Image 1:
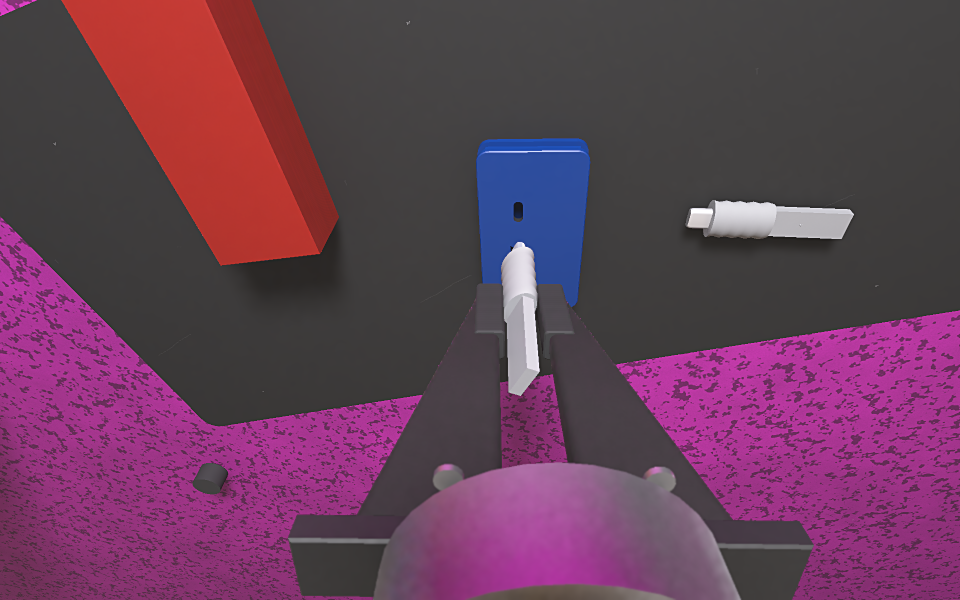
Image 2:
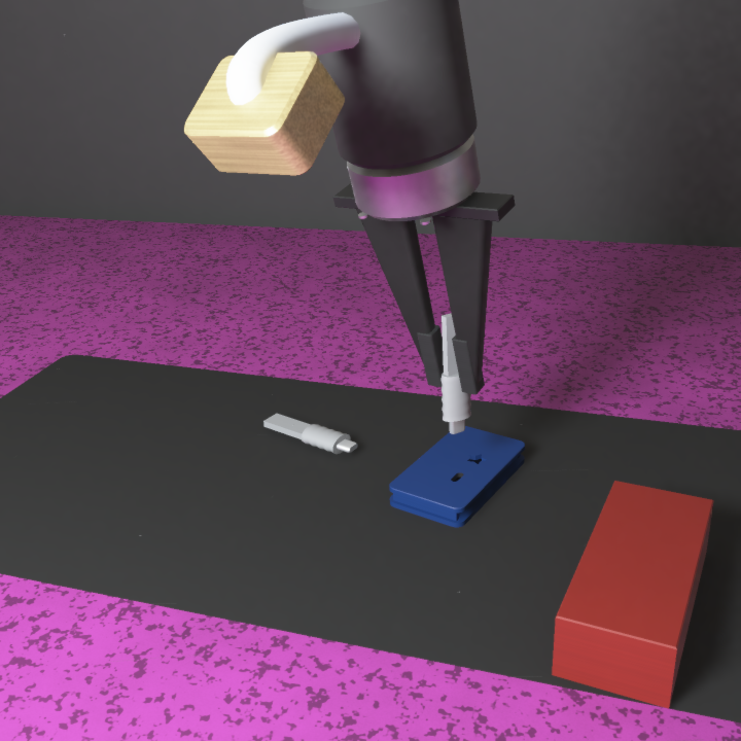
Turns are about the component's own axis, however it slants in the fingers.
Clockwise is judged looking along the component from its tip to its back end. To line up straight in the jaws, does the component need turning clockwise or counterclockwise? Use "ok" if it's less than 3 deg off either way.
clockwise

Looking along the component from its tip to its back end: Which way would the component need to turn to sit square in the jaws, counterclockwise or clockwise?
clockwise

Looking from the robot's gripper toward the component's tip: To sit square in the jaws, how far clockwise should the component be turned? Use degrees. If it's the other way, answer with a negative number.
-24
